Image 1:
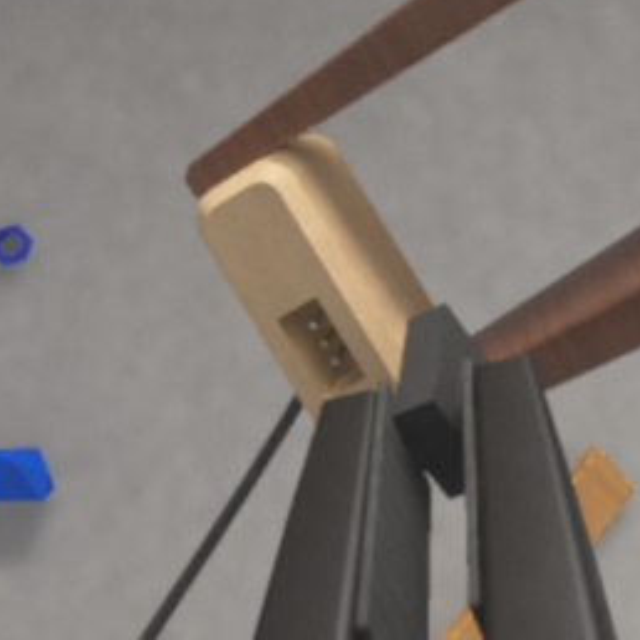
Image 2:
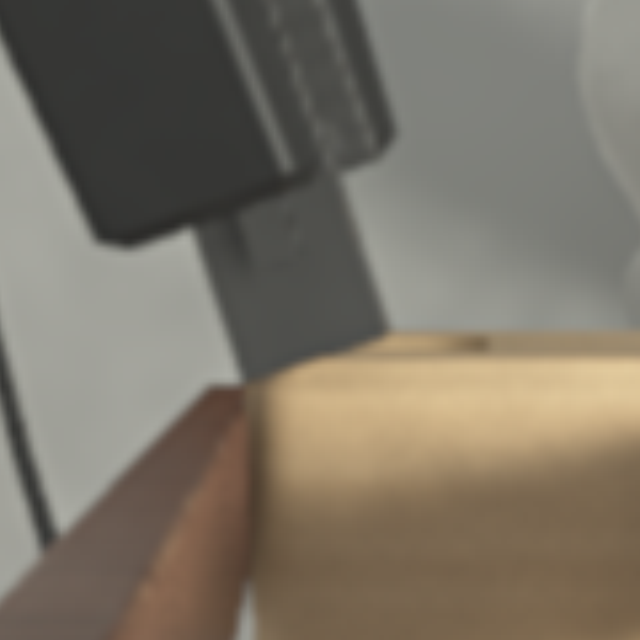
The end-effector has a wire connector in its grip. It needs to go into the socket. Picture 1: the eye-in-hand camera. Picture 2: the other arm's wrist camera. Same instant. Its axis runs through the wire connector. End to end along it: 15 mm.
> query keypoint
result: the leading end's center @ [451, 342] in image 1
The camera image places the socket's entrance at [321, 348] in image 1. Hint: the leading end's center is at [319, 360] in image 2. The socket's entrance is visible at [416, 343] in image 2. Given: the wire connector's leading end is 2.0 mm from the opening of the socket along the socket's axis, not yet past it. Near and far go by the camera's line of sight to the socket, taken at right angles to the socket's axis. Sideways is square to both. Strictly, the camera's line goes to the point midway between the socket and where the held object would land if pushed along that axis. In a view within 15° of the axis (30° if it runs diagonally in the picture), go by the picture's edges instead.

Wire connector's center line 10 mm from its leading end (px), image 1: [445, 409]
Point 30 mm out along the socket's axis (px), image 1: [234, 486]
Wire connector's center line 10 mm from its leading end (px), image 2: [274, 223]
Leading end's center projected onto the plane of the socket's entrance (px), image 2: [319, 387]
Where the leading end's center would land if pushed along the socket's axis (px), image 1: [452, 335]

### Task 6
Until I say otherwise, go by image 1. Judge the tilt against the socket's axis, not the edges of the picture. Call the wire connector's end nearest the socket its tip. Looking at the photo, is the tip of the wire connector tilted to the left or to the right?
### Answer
To the left.

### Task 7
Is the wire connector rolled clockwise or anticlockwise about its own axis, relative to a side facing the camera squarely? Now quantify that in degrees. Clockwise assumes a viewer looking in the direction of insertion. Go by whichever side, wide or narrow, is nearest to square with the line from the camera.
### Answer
35° anticlockwise

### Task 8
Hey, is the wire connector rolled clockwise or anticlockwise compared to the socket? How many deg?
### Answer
2° clockwise

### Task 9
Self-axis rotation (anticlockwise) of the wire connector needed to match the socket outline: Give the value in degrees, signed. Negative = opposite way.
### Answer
+2

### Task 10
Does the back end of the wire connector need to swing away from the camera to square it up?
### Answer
No

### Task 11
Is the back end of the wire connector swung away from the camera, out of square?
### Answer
Yes

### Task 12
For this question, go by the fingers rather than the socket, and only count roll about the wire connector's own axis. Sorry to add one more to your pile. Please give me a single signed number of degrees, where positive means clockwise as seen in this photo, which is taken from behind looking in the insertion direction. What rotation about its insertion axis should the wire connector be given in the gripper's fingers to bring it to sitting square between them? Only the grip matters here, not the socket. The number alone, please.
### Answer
15

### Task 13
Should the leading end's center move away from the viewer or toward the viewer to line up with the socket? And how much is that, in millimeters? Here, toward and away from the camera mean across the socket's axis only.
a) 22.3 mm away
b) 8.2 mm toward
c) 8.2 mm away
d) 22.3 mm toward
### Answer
c

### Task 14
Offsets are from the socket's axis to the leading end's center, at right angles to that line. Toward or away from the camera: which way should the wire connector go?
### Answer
Away from the camera

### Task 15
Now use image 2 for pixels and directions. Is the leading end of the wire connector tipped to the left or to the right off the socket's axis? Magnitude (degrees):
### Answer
17° right

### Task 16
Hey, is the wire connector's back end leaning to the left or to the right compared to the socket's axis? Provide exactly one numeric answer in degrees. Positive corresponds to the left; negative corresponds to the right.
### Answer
+17

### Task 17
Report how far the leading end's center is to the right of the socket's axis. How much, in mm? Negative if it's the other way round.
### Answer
-7.2

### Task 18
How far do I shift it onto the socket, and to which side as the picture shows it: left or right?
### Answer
7.2 mm to the right
